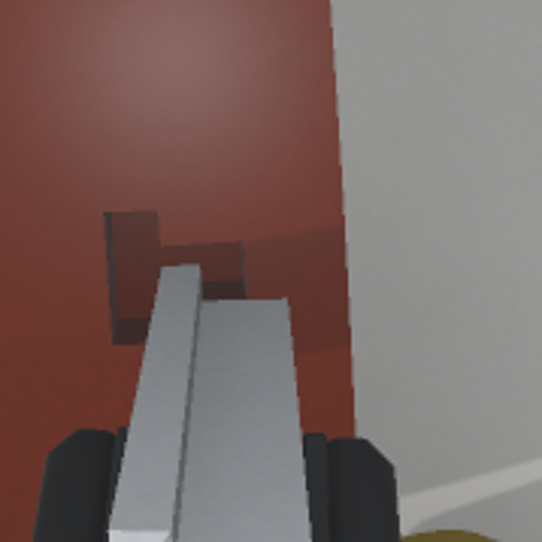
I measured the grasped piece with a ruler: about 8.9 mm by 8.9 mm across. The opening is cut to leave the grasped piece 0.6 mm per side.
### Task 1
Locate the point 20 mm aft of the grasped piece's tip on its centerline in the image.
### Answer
(221, 441)
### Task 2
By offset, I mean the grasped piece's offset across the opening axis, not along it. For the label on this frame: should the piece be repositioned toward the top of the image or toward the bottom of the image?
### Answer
Top
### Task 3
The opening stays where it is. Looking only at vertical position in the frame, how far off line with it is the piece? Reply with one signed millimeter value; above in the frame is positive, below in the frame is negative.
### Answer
-3 mm
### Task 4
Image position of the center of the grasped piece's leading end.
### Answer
(226, 320)
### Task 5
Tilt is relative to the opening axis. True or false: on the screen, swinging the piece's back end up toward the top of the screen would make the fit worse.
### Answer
False
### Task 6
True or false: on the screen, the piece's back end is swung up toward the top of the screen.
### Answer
False
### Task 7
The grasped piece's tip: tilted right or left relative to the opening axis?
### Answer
right
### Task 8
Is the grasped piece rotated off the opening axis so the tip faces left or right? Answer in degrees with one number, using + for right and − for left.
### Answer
3
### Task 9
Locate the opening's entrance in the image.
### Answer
(176, 276)
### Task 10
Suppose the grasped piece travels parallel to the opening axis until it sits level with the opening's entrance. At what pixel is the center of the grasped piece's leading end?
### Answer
(225, 315)
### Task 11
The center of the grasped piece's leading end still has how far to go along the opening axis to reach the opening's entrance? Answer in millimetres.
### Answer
Unclear from nearly end-on: about 0 to 7 mm. A look from the side would help.
